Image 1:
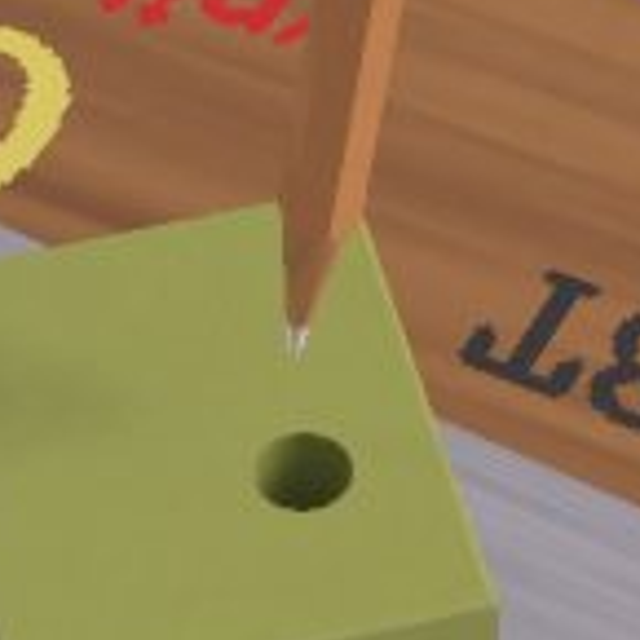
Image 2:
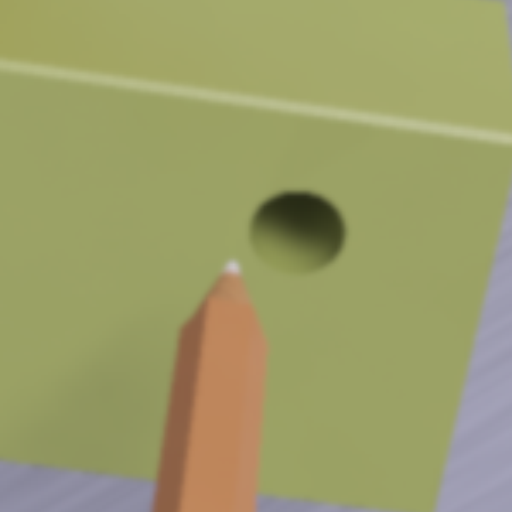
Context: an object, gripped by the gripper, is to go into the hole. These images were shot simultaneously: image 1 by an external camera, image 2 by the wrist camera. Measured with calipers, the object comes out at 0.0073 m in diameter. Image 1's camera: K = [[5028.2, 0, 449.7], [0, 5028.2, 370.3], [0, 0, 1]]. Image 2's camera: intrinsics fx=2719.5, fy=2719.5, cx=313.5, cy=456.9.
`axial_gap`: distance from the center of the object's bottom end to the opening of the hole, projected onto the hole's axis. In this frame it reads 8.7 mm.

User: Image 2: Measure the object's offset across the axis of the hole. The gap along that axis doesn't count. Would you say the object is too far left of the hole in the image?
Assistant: Yes
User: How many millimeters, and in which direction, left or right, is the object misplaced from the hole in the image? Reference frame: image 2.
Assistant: 5.7 mm, left
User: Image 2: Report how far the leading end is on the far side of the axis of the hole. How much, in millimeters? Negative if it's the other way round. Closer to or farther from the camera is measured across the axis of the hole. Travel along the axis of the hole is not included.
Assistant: -1.6
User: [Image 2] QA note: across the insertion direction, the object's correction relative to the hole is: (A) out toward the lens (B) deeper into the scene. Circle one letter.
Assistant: B
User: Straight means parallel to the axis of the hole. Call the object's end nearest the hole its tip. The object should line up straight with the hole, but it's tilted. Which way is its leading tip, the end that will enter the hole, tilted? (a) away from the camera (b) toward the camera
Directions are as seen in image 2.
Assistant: a
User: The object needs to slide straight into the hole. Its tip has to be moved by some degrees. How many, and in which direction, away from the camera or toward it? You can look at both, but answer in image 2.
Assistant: 11 degrees, toward the camera.
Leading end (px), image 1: (292, 355)
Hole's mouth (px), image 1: (302, 471)
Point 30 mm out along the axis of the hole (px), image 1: (290, 242)
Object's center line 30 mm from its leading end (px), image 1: (339, 98)
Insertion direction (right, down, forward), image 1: [0.01, 0.65, 0.76]
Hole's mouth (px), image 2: (297, 232)
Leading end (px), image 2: (232, 265)
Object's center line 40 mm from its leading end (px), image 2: (210, 452)
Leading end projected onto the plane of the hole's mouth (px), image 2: (234, 215)
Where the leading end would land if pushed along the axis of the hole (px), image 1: (295, 419)
